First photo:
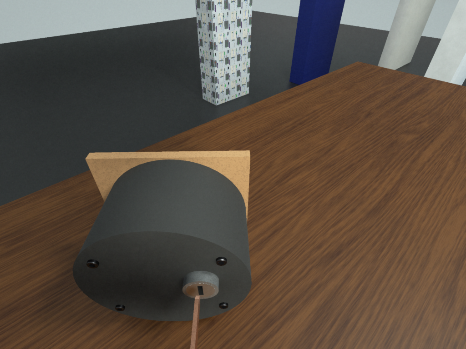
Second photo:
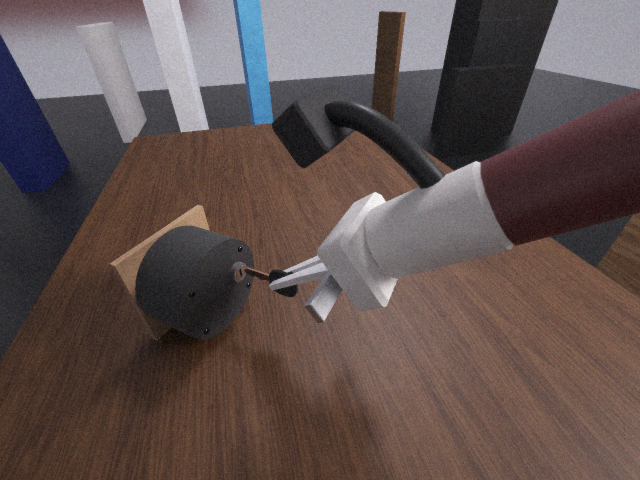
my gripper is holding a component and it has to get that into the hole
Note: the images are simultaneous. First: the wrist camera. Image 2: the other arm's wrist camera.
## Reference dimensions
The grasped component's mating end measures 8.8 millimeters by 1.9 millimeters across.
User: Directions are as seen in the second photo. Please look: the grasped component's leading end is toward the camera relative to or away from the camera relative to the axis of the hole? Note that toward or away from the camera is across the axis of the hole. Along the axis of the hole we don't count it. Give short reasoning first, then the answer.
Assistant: The second photo: leading end at (244, 270), hole at (240, 272)
The first photo: leading end at (198, 296), hole at (200, 290)
Let g be the gap along the axis, d the offset away from the second photo's camera, and s the offset downward in the second photo
s ≈ -3.4 mm
In the second photo it looks 2.6 mm out along the axis: 0.84 g + 0.54 d = 2.6
In the first photo it looks -1.0 mm across the axis (right is positive): 0.71 d - 0.7 s = -1.0
Solving: g = 6.2 mm, d = -4.8 mm
Answer: toward
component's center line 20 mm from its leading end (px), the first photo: (194, 344)
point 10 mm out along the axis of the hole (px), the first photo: (199, 310)
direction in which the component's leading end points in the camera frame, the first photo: [-0.02, -0.63, 0.77]
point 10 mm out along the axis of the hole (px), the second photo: (249, 275)
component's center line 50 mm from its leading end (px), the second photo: (292, 286)
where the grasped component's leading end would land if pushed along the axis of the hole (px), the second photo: (239, 268)
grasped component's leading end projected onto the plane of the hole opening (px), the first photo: (199, 284)
